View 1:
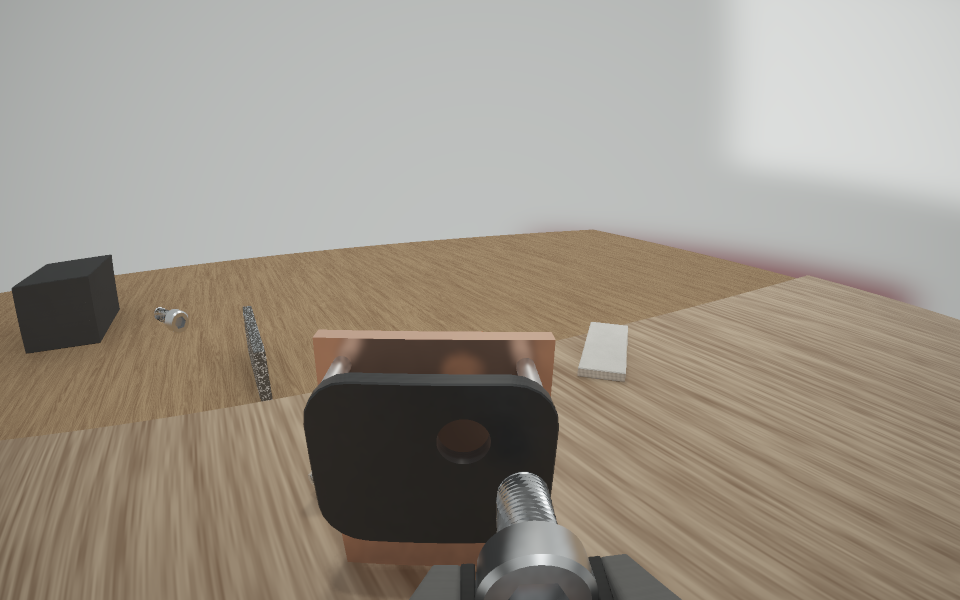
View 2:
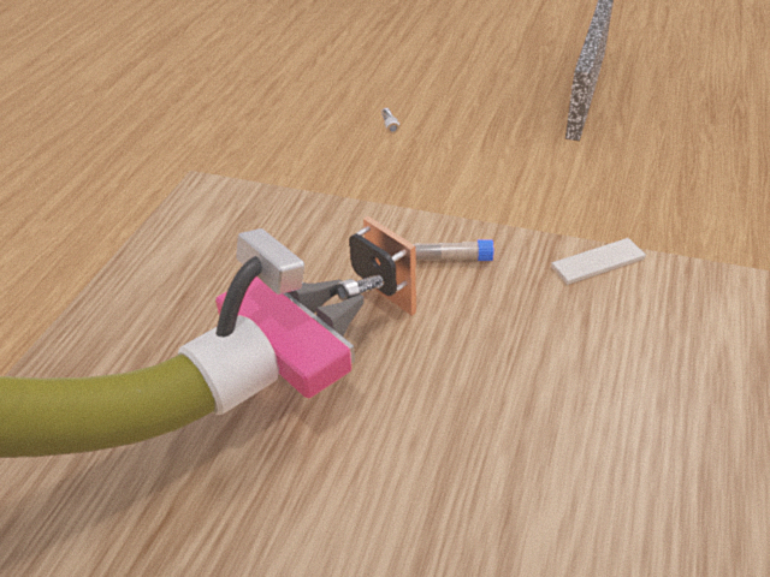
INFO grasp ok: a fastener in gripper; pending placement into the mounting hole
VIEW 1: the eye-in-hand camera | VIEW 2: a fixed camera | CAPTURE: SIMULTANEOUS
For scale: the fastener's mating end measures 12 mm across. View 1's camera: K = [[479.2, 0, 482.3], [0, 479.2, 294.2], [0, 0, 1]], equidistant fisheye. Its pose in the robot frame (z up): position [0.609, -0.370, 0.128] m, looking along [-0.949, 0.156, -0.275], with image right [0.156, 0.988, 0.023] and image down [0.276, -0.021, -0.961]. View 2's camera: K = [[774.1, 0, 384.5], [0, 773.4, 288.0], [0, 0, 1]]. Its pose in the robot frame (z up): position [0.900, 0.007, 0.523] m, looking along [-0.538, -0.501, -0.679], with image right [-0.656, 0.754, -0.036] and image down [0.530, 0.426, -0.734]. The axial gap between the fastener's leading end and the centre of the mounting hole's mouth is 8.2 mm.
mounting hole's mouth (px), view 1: (463, 442)
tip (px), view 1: (522, 494)
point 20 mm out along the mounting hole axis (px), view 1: (465, 498)
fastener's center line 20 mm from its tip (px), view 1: (528, 538)
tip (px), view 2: (379, 281)
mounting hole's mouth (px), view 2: (375, 262)
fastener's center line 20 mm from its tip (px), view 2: (361, 286)
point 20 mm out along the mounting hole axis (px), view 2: (359, 272)
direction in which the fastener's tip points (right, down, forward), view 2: [0.77, -0.24, 0.59]
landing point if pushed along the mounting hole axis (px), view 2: (385, 276)
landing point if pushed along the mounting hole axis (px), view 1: (518, 472)
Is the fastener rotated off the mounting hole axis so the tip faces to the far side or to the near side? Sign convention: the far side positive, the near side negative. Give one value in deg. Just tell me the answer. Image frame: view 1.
15
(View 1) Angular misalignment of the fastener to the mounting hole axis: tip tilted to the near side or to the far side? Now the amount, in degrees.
15 deg to the far side
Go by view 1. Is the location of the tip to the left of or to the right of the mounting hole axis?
right
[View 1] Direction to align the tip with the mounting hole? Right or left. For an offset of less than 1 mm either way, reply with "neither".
left
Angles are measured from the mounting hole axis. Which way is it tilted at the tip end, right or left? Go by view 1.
right
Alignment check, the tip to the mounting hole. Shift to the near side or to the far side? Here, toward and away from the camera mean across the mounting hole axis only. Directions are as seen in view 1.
near side
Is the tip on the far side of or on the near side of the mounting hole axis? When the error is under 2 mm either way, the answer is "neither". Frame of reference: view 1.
far side
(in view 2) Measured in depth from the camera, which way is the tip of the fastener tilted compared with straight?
Away from the camera
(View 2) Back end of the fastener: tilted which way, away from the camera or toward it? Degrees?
Toward the camera, 8°
